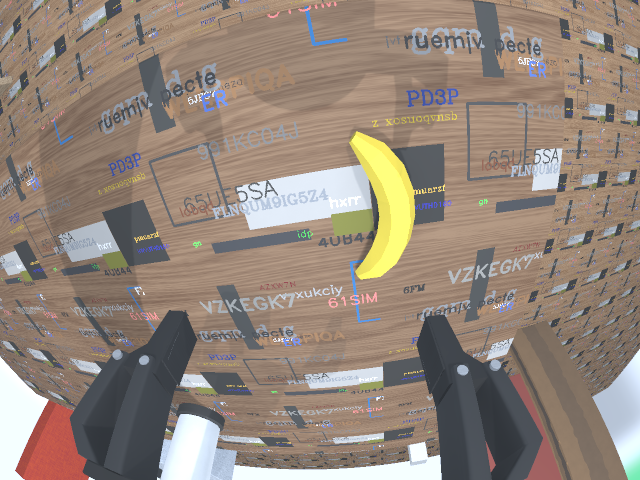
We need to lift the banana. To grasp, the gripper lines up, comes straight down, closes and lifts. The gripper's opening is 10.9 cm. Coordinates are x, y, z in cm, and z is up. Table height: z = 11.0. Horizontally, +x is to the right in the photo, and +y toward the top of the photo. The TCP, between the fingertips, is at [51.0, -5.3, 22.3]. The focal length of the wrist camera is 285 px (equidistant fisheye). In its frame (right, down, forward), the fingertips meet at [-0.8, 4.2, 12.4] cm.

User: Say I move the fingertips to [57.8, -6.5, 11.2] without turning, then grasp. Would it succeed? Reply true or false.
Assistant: true
